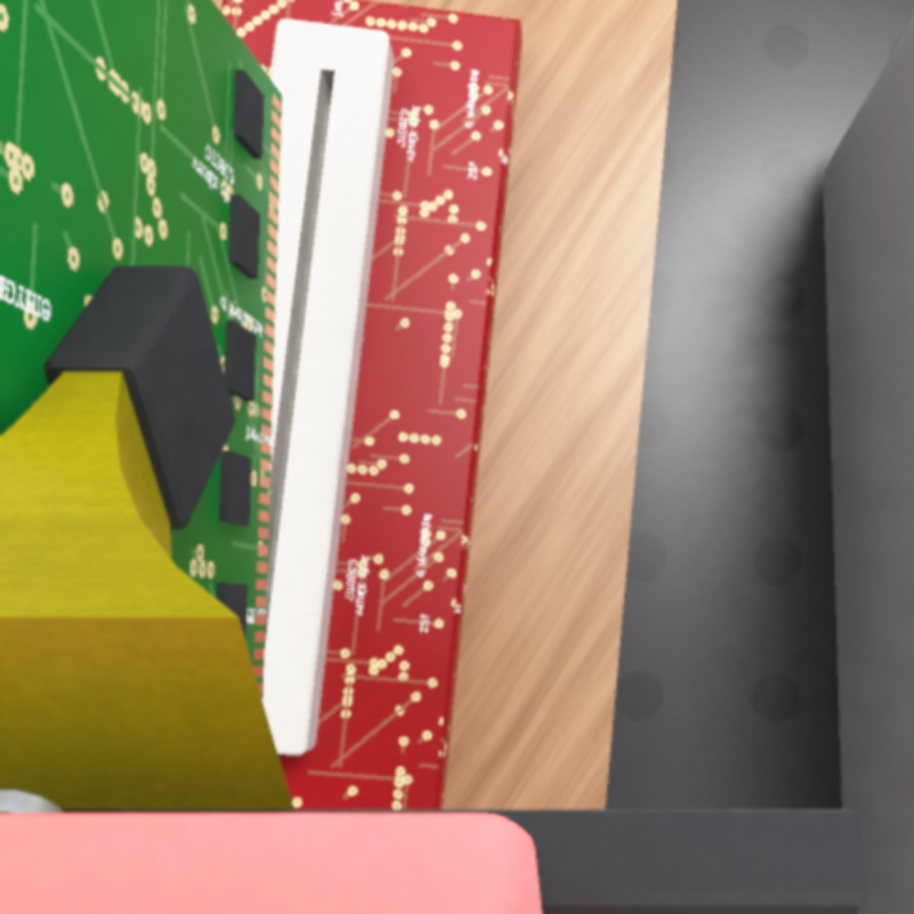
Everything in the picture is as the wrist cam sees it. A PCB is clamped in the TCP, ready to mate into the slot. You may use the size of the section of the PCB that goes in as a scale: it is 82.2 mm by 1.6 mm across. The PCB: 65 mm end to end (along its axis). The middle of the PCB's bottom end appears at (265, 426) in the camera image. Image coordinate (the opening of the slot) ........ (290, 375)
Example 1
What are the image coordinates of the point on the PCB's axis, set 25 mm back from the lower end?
(186, 388)

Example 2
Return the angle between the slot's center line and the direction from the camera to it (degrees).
16 degrees

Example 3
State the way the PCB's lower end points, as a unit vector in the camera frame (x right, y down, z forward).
[0.00, 0.10, 0.99]

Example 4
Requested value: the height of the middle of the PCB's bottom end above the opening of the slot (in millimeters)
10.3 mm

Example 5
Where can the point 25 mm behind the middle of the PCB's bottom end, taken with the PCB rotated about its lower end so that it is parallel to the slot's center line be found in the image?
(211, 386)

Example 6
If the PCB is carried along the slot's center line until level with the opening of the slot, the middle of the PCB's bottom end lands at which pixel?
(283, 439)

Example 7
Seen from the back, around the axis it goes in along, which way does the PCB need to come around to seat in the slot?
Clockwise

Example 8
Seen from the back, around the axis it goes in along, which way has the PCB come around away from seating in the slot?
Counterclockwise

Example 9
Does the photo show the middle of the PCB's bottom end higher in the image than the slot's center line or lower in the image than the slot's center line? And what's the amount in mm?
Lower, 8.4 mm

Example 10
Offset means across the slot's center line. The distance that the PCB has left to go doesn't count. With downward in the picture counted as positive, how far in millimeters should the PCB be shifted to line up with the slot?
-8.4 mm

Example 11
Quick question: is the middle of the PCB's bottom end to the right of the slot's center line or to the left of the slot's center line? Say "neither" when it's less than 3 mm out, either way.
neither

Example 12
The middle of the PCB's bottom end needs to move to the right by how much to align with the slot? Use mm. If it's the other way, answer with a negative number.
+0.6

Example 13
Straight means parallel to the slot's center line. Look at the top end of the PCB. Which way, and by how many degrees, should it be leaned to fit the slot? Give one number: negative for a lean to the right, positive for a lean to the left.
-6°
